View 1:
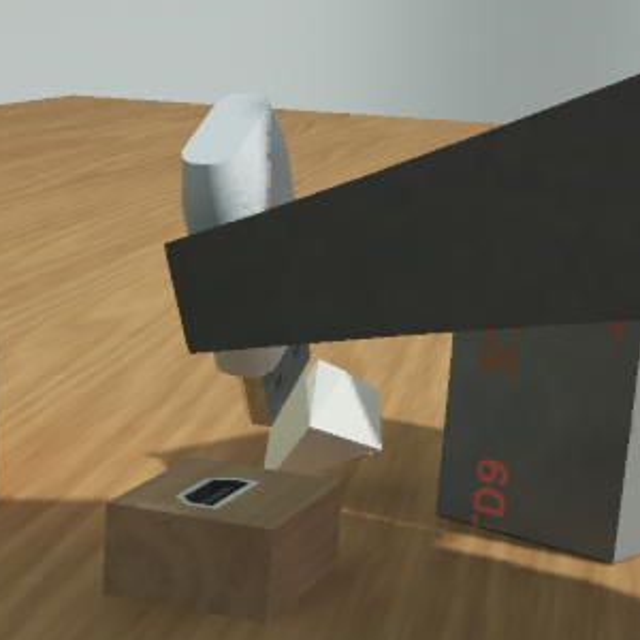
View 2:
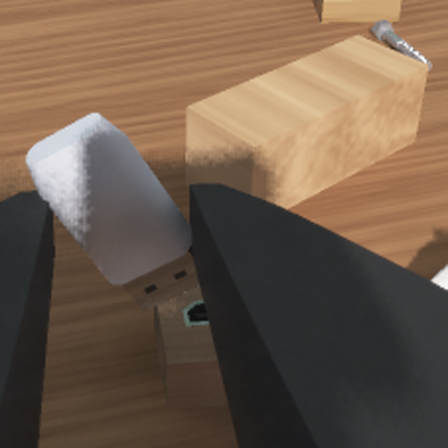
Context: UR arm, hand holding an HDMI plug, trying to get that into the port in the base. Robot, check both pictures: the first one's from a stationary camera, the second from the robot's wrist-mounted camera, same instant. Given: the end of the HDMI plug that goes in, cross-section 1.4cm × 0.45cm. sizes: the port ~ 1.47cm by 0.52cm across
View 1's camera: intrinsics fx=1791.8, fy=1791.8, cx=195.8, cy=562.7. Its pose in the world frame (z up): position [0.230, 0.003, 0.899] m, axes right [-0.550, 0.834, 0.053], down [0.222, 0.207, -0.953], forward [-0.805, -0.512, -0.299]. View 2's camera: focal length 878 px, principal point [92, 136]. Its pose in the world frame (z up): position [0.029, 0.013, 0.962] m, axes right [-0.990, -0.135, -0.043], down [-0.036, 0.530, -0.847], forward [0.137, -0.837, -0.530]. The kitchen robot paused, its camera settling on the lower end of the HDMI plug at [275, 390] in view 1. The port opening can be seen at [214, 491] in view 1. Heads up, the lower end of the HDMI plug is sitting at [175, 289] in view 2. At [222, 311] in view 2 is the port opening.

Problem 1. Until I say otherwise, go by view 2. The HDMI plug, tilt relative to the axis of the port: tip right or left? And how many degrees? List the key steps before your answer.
Tip at [175, 289]
30 mm back along its center line: [89, 174]
If it were straight, that would be at [177, 152]
The difference has a component of 87.2 px left
At about 5.92 px/mm, that's 87.2 / 5.92 = 14.7 mm
Its top leans asin(14.7 / 30) = 29° that way, so its tip points right
=> 29 degrees right
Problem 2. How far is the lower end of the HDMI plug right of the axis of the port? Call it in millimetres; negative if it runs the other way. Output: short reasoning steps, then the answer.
Tip at [175, 289], port at [222, 311]
Gap along the axis ≈ 17.8 mm
Pushed straight in, it lands at [175, 358]
Its miss has a component of 46.3 px left
Scale that way ≈ 4.99 px/mm
Offset = 46.3 / 4.99 = 9.3 mm
=> -9.3
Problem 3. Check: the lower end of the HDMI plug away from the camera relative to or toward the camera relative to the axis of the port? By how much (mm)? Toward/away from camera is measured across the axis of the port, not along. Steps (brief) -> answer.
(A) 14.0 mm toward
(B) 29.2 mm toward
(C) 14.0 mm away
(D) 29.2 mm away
View 2: tip at [175, 289], port at [222, 311]
View 1: tip at [275, 390], port at [214, 491]
Let g be the gap along the axis, d the offset away from view 2's camera, and s the offset to the right in view 2
s ≈ -9.3 mm
In view 2 it looks 3.3 mm out along the axis: 0.73 g + 0.68 d + 0.02 s = 3.3
In view 1 it looks 7.1 mm across the axis (right is positive): -0.85 d + 0.52 s = 7.1
Solving: g = 17.9 mm, d = -14.0 mm
=> A
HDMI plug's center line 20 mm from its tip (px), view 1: [251, 261]
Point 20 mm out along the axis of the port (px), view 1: [222, 348]
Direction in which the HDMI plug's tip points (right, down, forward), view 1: [0.18, 0.71, 0.68]
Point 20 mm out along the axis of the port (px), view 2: [226, 234]
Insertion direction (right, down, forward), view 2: [0.04, 0.85, 0.53]
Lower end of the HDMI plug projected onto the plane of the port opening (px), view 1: [266, 524]
